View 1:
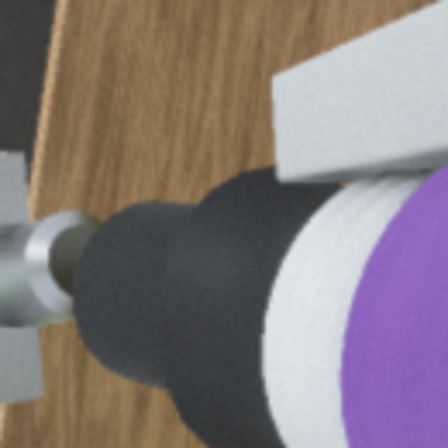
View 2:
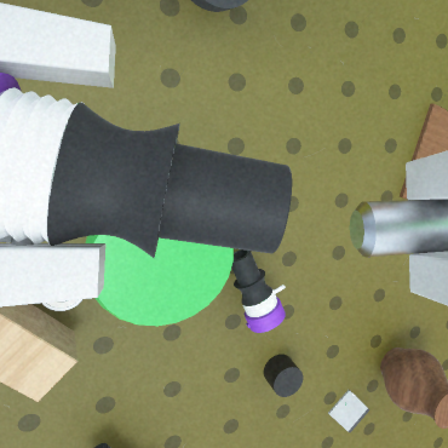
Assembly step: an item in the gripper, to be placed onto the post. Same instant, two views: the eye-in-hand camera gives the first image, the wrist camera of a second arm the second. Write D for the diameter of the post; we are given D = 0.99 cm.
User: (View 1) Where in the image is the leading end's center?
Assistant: (151, 291)

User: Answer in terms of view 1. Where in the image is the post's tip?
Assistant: (82, 261)

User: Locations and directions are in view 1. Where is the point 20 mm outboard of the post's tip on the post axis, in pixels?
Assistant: (186, 231)

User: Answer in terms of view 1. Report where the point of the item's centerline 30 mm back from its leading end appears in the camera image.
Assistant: (385, 335)

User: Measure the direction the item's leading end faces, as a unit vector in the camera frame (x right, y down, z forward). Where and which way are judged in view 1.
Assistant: [-0.47, -0.10, 0.88]

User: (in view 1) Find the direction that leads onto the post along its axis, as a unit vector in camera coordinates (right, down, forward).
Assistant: [-0.42, 0.10, 0.90]

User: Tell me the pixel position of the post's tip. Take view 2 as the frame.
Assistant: (356, 229)

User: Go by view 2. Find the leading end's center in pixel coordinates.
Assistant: (280, 209)

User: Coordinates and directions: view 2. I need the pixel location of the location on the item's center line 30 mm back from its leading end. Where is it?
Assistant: (84, 176)

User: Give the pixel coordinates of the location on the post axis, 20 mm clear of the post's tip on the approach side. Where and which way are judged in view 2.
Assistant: (243, 235)

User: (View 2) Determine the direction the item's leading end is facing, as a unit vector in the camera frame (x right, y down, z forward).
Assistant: [0.93, 0.18, 0.31]

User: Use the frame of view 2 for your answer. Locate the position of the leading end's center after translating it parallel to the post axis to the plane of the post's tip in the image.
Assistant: (356, 206)

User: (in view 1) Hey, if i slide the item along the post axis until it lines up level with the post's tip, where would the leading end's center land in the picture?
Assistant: (82, 306)

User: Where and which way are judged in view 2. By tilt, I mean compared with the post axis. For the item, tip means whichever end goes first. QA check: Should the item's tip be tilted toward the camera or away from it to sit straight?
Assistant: The tip should be tilted 2° away from the camera.

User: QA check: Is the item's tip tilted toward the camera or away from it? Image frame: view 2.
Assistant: The tip is tilted 2° toward the camera.

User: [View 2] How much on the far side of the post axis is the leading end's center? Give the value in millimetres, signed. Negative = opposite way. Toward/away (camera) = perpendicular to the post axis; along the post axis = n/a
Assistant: -0.5
